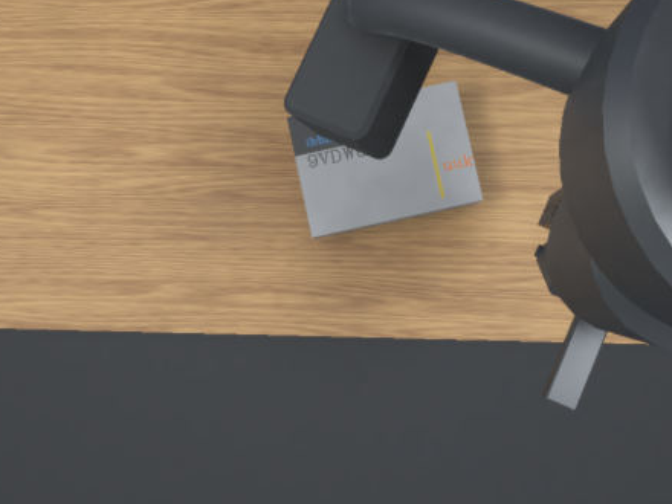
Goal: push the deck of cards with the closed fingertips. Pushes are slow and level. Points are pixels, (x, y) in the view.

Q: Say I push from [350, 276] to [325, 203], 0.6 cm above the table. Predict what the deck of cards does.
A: It slides, and turns clockwise by about 20° (seen from above).

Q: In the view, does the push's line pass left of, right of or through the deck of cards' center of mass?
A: Left of it

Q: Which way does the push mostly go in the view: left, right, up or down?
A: up
